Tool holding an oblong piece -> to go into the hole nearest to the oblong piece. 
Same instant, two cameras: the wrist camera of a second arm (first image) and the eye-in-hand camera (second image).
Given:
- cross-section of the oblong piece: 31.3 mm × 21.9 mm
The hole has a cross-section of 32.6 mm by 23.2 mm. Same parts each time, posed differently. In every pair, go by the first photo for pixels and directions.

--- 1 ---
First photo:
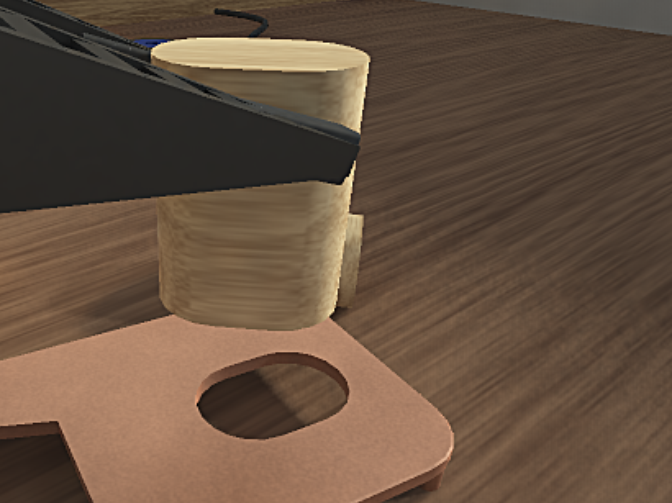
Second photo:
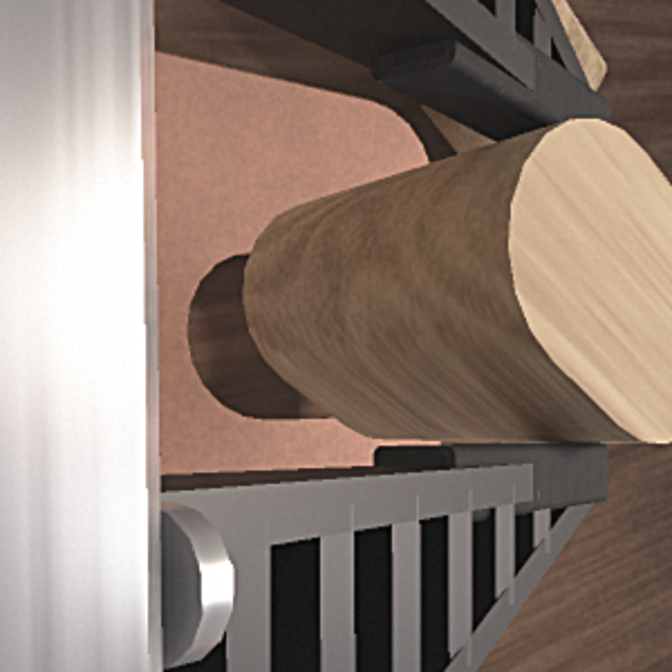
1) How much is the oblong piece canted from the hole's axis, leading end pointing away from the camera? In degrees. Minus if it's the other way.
-0.1
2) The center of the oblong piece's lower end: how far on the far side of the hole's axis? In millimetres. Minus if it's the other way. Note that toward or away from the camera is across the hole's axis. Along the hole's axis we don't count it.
-4.6
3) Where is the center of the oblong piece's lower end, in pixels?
(247, 293)
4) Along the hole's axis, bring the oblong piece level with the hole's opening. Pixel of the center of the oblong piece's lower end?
(243, 404)
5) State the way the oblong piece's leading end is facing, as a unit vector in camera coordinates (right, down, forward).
[-0.01, 0.84, 0.54]

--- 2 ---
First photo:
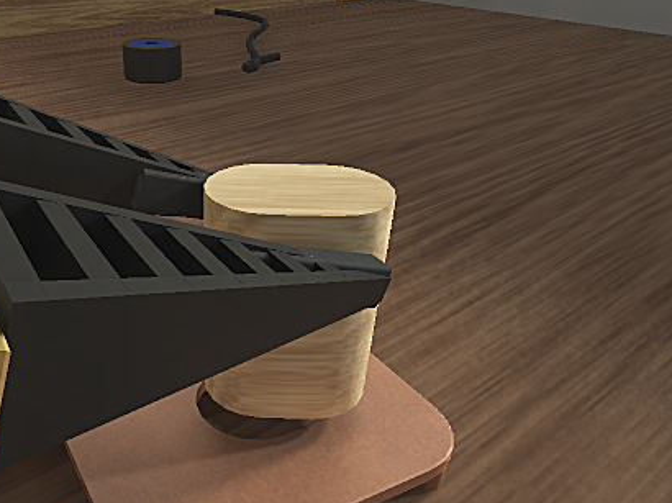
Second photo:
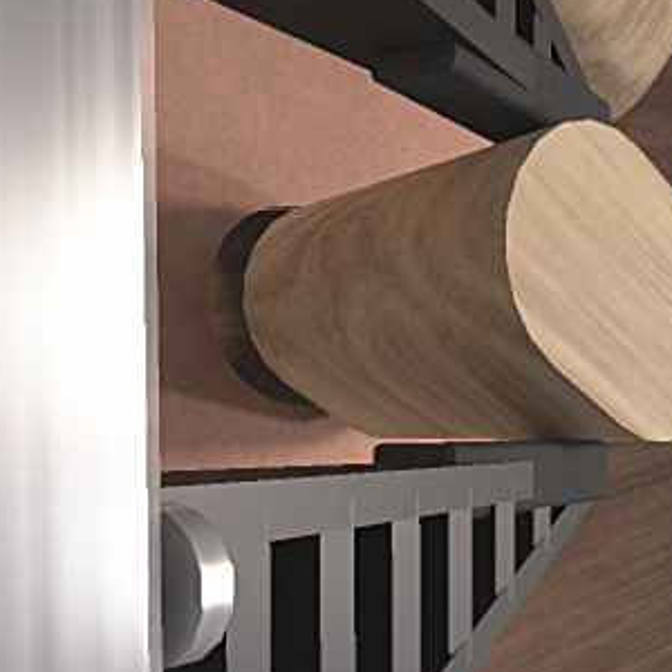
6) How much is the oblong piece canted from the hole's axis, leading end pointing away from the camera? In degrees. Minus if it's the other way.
0.0
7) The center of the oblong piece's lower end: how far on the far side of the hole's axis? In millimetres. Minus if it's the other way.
-1.6
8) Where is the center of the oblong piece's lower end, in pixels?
(283, 380)
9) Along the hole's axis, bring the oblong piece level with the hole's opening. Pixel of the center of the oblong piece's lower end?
(281, 397)
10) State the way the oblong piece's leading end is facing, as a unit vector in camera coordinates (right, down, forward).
[-0.01, 0.84, 0.54]

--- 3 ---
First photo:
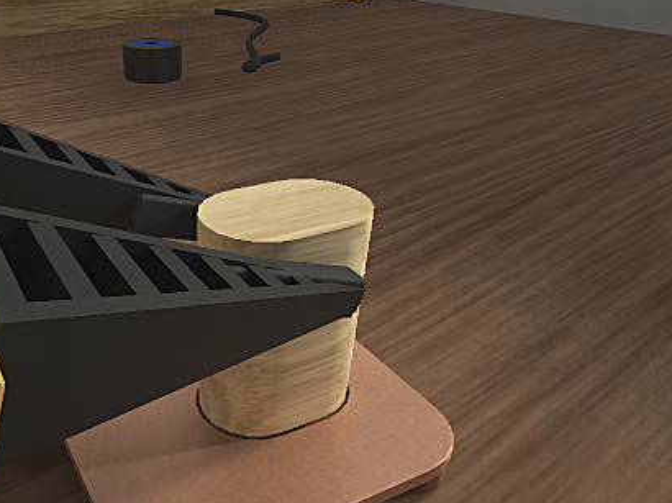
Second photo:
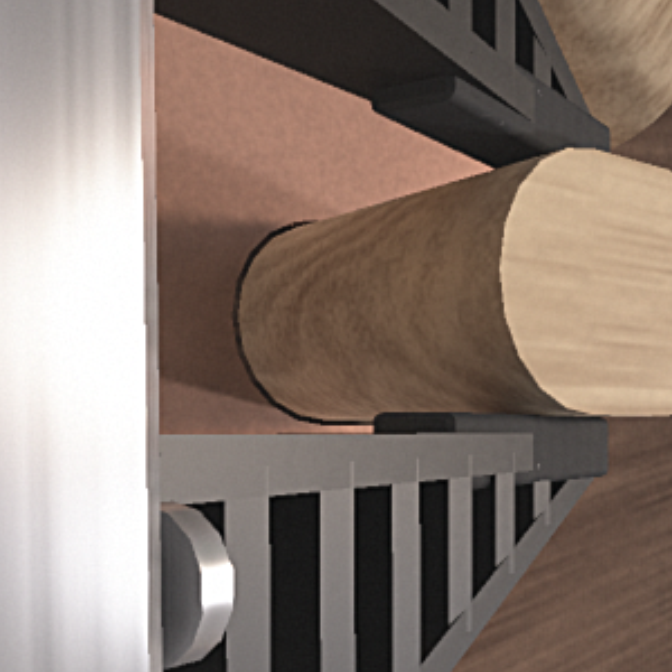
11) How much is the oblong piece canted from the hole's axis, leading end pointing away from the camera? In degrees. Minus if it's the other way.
0.0
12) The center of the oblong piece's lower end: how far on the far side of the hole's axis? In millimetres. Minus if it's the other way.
0.0
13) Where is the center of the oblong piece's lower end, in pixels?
(273, 391)
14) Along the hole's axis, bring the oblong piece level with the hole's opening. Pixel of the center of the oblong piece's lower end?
(273, 391)
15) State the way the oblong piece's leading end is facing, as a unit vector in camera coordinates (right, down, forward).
[-0.01, 0.84, 0.54]

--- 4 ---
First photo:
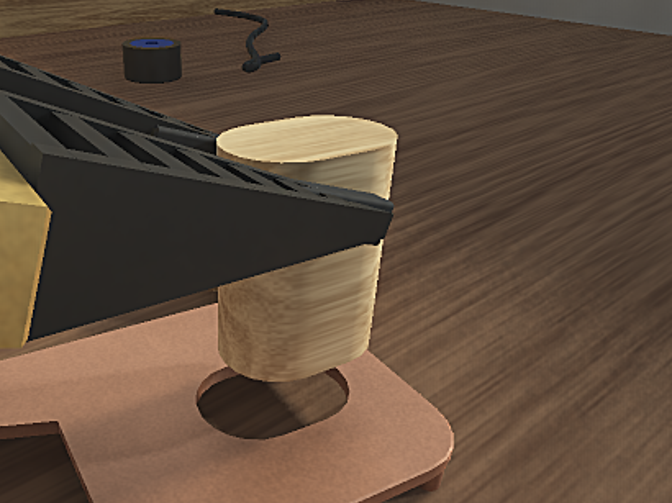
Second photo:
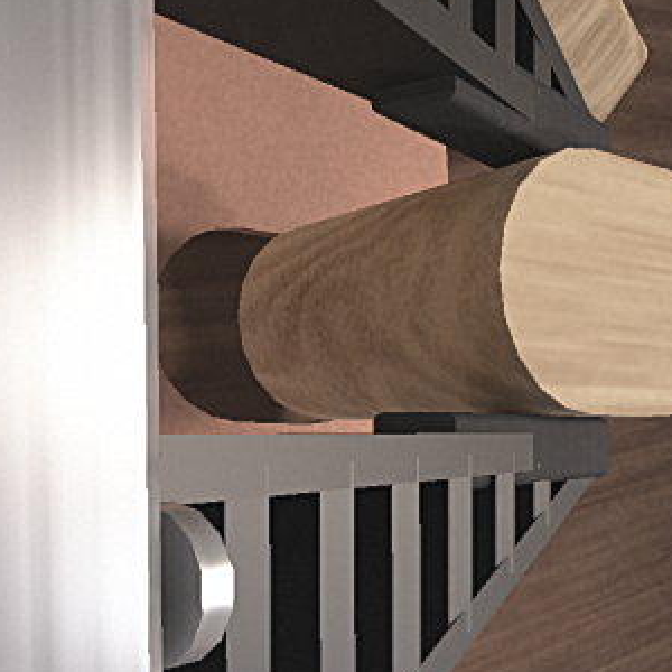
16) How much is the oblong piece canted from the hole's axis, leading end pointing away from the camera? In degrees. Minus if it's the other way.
-1.5
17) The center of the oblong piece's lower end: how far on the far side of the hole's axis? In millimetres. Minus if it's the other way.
2.5
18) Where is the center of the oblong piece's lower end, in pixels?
(294, 340)
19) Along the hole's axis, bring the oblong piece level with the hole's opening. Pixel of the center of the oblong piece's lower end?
(290, 385)
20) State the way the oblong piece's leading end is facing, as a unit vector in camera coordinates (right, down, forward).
[0.01, 0.86, 0.51]

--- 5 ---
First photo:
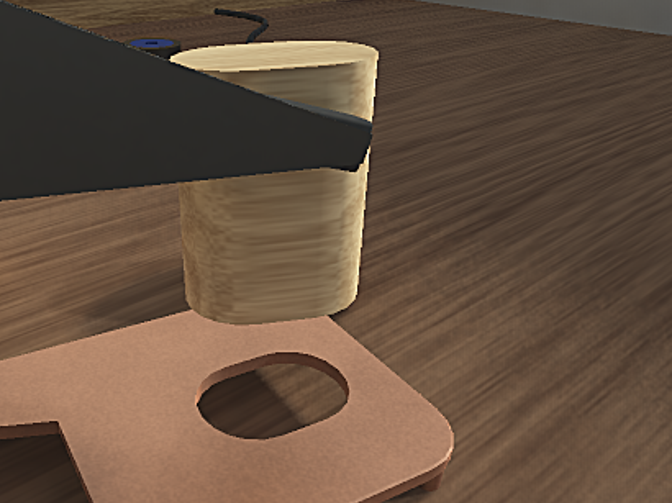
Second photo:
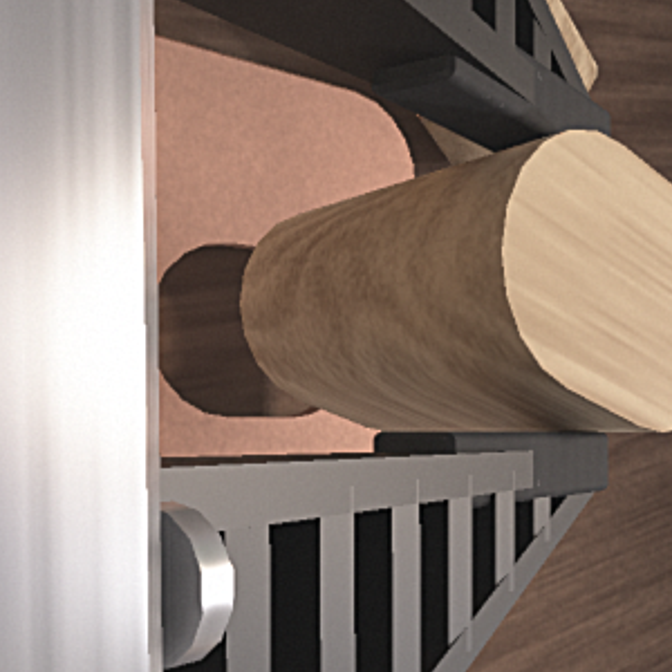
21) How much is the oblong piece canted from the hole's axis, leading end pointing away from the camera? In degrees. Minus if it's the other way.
-1.5
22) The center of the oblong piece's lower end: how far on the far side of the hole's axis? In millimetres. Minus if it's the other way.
-1.1
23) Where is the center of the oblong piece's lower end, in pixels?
(271, 289)
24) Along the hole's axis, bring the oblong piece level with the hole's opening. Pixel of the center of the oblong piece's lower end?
(264, 394)
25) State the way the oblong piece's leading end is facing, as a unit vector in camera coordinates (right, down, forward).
[0.04, 0.86, 0.51]
